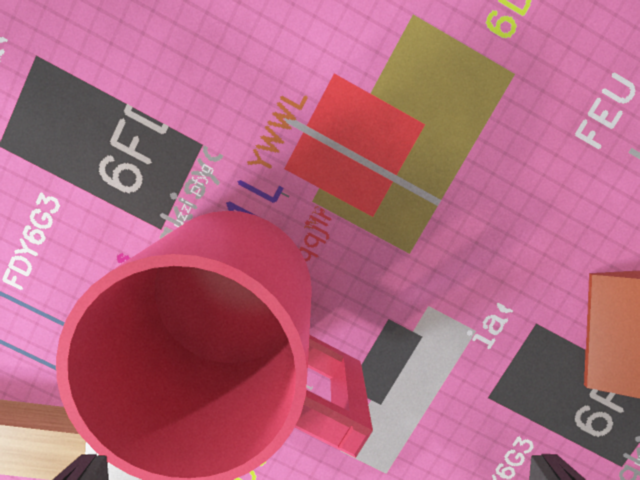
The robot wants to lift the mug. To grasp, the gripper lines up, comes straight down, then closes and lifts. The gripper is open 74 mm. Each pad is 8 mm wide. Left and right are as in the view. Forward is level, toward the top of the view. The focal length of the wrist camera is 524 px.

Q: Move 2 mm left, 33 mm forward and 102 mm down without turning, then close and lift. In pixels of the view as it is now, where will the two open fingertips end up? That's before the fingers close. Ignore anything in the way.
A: (208, 208) and (416, 208)

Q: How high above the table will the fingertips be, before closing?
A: 56 mm

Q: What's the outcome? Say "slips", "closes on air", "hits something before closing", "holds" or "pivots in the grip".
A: closes on air
